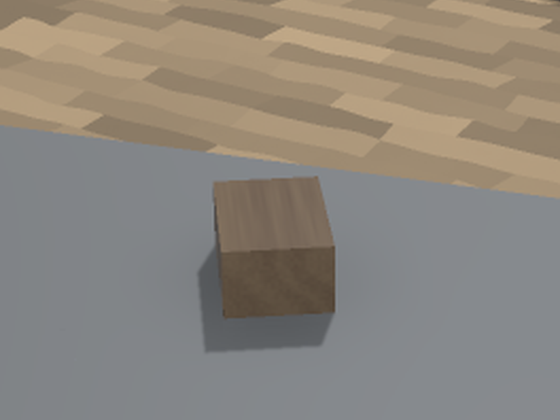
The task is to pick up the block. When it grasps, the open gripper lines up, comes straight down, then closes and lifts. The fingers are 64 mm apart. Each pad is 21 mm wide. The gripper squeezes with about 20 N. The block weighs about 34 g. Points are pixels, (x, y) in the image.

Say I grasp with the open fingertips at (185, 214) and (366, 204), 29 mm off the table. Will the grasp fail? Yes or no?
Yes
